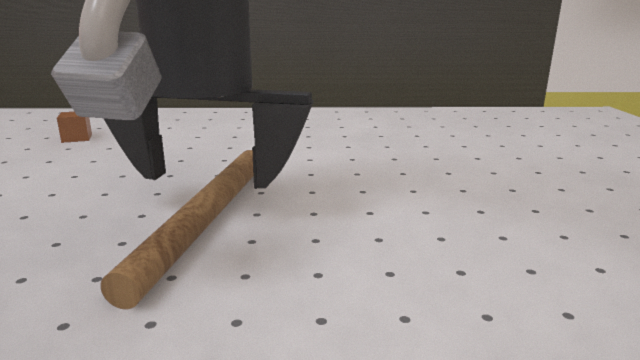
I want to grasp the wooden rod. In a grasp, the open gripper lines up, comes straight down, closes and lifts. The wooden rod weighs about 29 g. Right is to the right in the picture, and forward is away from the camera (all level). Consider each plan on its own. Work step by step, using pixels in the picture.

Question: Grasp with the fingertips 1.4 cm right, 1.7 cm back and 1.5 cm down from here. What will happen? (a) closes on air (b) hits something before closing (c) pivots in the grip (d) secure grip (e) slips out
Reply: Open fingertips: [178, 209] and [279, 219]
Their height above the table: 0.7 cm
Way in: clear.
The fingers overlap it by 1.1 cm from their tips.
Width at the pads: 1.8 cm
Once gripped, the pads press on it head-on.
Weight: about 29 g
Center of mass: [204, 207], 0.1 cm horizontally from the middle of where it's gripped
The pads can hold that.
Answer: d

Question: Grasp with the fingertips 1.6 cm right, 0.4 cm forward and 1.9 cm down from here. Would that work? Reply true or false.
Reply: Open fingertips: [191, 201] and [285, 210]
Their height above the table: 0.3 cm
Way in: clear.
The fingers overlap it by 1.5 cm from their tips.
Width at the pads: 1.9 cm
Once gripped, the pads press on it head-on.
Weight: about 29 g
Center of mass: [204, 207], 2.0 cm horizontally from the middle of where it's gripped
The pads can hold that.
Answer: true
